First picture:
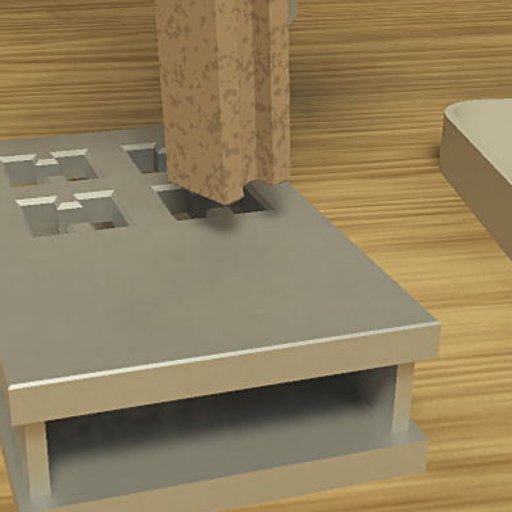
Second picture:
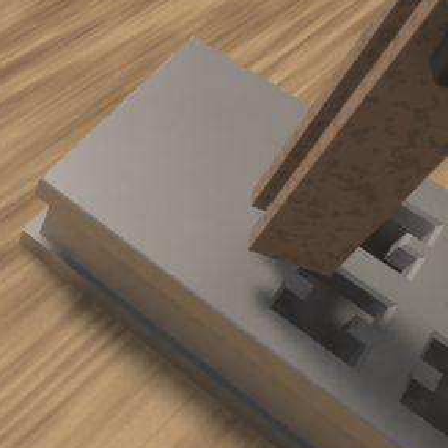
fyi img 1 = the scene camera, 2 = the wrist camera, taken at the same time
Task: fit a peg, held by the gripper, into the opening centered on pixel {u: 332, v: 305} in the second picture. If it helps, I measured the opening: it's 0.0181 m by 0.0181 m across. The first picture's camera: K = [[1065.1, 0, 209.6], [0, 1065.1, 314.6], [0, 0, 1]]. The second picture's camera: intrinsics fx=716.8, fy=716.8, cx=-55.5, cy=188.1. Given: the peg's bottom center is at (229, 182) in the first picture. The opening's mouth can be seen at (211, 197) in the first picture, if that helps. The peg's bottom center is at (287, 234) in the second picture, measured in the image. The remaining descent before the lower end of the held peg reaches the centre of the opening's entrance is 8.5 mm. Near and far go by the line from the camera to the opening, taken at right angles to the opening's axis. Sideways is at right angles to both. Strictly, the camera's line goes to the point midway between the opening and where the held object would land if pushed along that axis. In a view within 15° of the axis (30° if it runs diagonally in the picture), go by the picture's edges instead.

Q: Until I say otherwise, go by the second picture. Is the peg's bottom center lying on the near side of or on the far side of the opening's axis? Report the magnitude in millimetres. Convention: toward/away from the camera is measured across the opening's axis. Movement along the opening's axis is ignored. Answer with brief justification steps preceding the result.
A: The second picture: bottom at (287, 234), opening at (332, 305)
The first picture: bottom at (229, 182), opening at (211, 197)
Let g be the gap along the axis, d the offset away from the second picture's camera, and s the offset downward in the second picture
s ≈ -15.3 mm
In the second picture it looks 4.0 mm out along the axis: 0.66 g + 0.75 d + 0.05 s = 4.0
In the first picture it looks 2.7 mm out along the axis: 0.94 g - 0.06 d + 0.35 s = 2.7
Solving: g = 8.5 mm, d = -1.1 mm
Final answer: near side, 1.1 mm
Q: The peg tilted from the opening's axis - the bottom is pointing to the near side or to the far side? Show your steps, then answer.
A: Bottom at (287, 234)
30 mm back along its center line: (371, 132)
If it were straight, that would be at (372, 141)
The difference has a component of 7.2 px to the far side
At about 4.15 px/mm, that's 7.2 / 4.15 = 1.7 mm
Its tail end leans asin(1.7 / 30) = 3° that way, so its bottom points to the near side
Final answer: near side
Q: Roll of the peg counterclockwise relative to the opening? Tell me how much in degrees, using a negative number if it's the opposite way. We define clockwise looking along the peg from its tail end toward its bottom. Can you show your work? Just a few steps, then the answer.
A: Across its bottom, its midline runs from (251, 223) to (323, 245)
Matched to the opening, that would run from (255, 213) to (320, 255)
So it's rolled about 23° counterclockwise
Final answer: 23
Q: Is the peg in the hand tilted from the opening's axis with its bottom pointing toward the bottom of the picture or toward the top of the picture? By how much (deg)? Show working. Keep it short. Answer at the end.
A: Bottom at (287, 234)
30 mm back along its center line: (371, 132)
If it were straight, that would be at (372, 141)
The difference has a component of 7.9 px toward the top of the picture
At about 6.43 px/mm, that's 7.9 / 6.43 = 1.2 mm
Its tail end leans asin(1.2 / 30) = 2° that way, so its bottom points toward the bottom of the picture
Final answer: down, 2 degrees
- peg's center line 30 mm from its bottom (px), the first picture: (221, 17)
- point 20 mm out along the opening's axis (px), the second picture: (390, 257)
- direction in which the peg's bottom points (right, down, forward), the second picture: [-0.10, 0.62, 0.78]
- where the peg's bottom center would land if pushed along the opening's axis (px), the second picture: (268, 255)
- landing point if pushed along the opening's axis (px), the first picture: (228, 225)
